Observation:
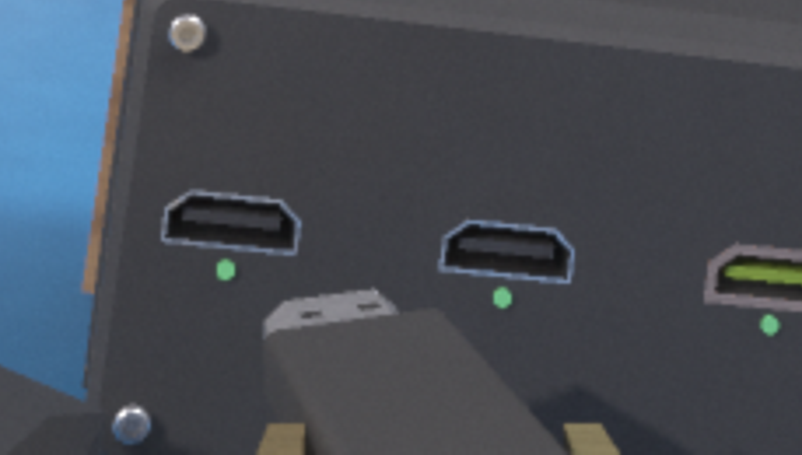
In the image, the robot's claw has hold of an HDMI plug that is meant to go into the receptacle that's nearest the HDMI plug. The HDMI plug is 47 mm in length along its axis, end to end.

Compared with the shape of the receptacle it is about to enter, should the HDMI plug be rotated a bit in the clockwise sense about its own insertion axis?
Yes
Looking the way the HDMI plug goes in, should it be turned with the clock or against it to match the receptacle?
With it
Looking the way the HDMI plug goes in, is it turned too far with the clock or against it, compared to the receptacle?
Against it
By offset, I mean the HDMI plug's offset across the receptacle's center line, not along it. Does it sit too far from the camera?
Yes.
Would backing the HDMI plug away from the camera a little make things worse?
Yes
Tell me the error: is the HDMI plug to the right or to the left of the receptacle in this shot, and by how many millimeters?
To the right, 9 millimeters
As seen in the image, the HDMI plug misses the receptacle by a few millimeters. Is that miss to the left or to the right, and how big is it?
To the right, 9 mm
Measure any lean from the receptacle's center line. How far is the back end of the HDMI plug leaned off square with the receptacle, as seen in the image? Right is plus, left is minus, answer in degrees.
11°
